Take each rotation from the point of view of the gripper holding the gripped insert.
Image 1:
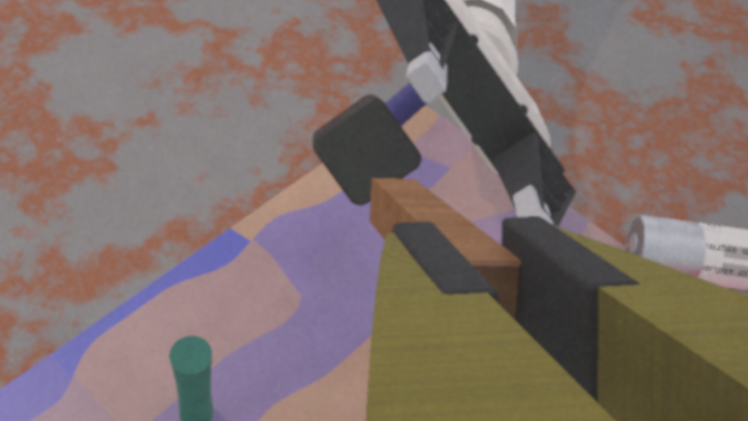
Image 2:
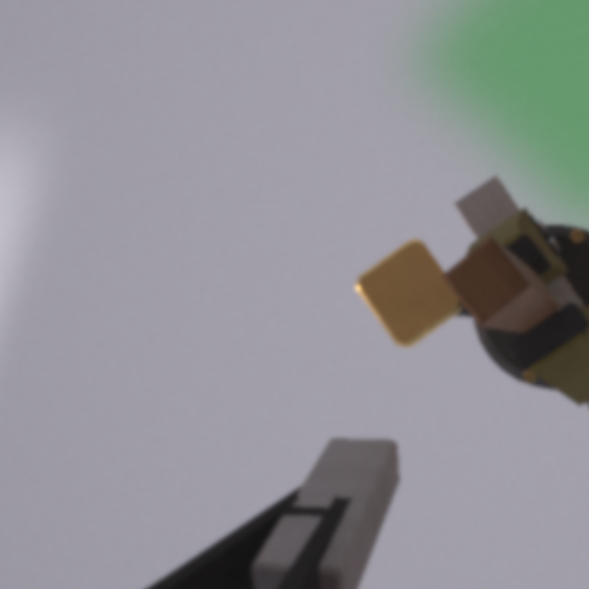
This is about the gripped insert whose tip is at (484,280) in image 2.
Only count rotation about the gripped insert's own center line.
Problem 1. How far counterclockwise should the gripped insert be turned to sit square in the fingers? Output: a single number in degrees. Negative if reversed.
5
